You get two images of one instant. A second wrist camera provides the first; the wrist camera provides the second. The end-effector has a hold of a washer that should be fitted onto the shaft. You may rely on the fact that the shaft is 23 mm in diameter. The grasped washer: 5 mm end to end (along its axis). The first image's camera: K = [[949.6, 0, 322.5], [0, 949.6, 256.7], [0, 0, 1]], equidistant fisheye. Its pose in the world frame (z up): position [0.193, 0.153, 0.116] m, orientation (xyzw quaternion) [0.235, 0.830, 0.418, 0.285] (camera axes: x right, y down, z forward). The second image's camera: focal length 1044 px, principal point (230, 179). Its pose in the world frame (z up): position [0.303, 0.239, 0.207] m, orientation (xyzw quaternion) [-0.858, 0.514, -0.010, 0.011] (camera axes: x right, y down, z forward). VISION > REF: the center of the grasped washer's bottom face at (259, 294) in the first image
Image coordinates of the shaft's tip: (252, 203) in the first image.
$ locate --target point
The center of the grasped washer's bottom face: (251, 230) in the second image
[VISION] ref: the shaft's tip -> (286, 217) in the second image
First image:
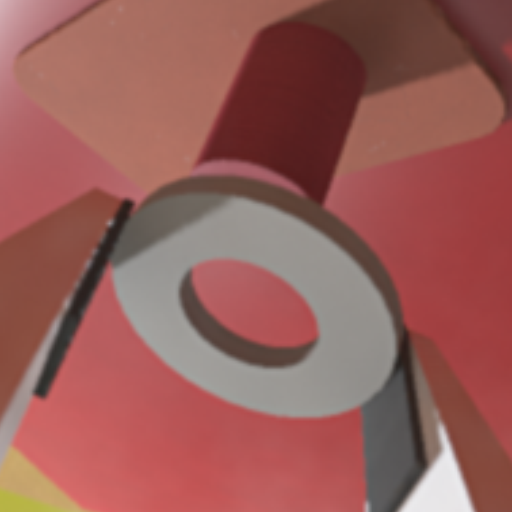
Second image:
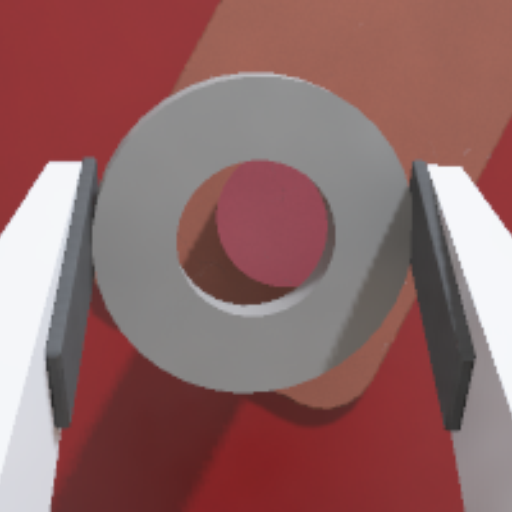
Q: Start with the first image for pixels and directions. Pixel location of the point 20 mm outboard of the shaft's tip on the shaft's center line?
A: (212, 305)
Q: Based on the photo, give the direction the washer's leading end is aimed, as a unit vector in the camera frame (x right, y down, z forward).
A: [0.32, -0.64, 0.70]
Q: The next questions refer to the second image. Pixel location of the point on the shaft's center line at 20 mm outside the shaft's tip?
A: (294, 218)
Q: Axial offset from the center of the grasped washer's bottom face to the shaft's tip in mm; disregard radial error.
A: 15.8 mm
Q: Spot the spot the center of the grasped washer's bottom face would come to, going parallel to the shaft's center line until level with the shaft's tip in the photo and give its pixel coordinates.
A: (248, 228)
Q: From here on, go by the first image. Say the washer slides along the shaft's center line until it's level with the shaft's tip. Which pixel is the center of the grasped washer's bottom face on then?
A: (288, 214)
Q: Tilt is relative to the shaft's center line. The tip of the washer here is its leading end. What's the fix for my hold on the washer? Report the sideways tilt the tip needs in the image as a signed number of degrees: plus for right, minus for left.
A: -7°
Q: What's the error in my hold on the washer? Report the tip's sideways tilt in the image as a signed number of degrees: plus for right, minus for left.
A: 7°
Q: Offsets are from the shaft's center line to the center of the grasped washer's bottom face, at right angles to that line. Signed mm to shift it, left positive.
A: 6.4 mm
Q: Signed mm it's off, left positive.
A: -6.4 mm
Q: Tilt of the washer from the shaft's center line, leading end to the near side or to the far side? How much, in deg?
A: 15 deg to the far side
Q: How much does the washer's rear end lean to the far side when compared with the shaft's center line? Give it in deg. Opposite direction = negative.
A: -15
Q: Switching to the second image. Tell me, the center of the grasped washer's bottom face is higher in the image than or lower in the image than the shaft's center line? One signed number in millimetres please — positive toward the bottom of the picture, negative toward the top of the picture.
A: 1.9
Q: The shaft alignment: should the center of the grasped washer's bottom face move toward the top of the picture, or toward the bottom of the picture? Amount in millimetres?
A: 1.9 mm up
